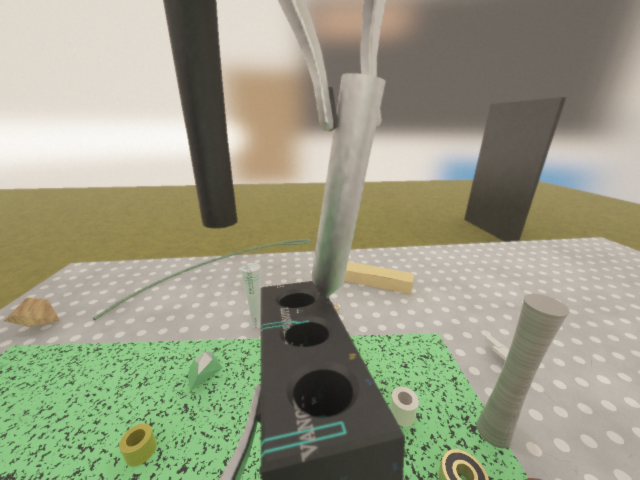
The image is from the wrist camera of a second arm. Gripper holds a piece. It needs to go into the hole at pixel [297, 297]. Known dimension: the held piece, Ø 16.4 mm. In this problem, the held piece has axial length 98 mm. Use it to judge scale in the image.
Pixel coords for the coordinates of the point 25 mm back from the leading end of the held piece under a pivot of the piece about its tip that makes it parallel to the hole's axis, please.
(322, 249)

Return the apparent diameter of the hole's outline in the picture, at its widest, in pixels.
35

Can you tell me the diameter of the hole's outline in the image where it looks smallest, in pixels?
16

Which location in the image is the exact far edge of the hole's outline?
(297, 290)

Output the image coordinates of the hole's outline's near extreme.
(296, 306)

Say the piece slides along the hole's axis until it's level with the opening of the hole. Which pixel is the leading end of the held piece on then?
(324, 297)

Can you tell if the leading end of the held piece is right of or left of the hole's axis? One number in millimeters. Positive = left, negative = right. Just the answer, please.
-14

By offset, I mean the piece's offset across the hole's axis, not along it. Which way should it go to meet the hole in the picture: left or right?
Left

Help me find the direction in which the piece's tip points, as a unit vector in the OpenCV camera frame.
[-0.14, 0.91, 0.39]

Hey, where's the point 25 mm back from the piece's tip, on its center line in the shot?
(332, 252)

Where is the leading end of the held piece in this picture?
(324, 295)

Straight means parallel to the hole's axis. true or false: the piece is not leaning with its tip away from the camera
false
